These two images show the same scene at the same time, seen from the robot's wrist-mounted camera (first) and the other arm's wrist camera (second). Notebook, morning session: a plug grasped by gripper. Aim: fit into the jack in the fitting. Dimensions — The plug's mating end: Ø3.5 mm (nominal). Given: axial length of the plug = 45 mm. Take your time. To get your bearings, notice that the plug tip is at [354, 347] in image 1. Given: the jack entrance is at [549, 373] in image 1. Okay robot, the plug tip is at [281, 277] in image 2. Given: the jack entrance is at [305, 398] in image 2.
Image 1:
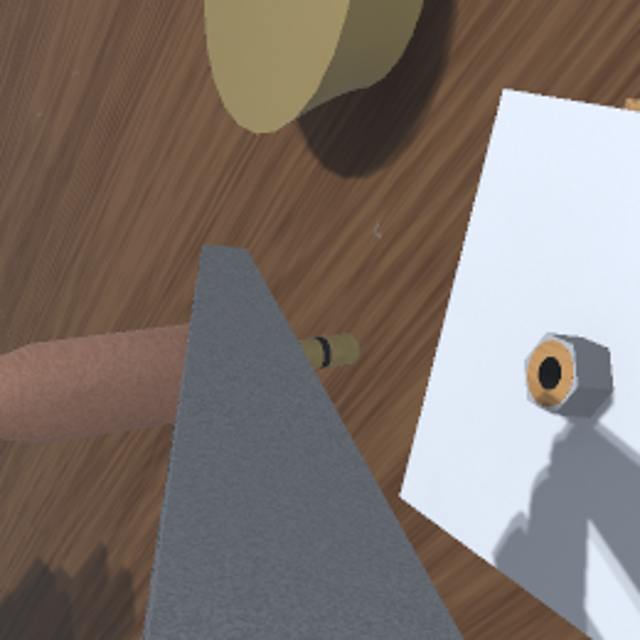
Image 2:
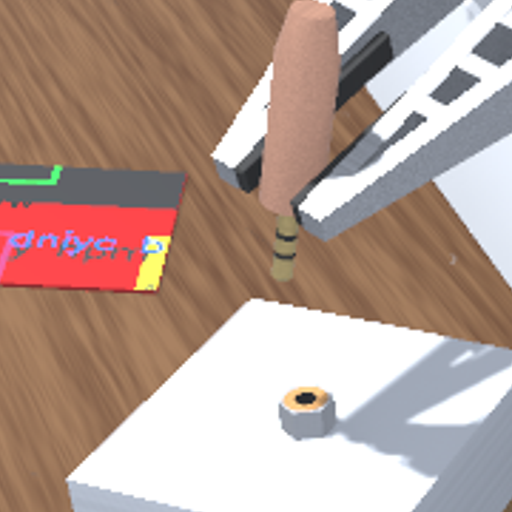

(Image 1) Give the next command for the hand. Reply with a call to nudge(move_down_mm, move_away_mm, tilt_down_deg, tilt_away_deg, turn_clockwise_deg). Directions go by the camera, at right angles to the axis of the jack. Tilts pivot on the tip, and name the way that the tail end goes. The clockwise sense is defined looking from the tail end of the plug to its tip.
nudge(0.7, -3.8, -12, 1, 0)
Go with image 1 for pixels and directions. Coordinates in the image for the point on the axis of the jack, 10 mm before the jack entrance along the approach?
[483, 366]
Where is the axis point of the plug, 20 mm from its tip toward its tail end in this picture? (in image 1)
[197, 370]
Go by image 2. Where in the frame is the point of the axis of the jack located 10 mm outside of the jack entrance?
[300, 348]
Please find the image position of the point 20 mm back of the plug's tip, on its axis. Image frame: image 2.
[294, 165]
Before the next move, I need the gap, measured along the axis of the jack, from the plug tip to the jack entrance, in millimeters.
25.6
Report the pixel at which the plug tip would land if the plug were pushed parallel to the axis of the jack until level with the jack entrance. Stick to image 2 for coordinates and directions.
[296, 410]
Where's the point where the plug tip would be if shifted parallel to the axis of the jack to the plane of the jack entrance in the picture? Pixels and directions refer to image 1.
[529, 365]
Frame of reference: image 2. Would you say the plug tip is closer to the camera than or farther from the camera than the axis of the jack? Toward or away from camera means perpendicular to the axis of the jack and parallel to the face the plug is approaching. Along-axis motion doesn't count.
Closer
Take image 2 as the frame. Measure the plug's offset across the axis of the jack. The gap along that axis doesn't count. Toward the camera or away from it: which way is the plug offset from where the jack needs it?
Toward
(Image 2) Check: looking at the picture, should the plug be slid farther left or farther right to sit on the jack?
Farther right
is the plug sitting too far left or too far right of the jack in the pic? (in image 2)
too far left
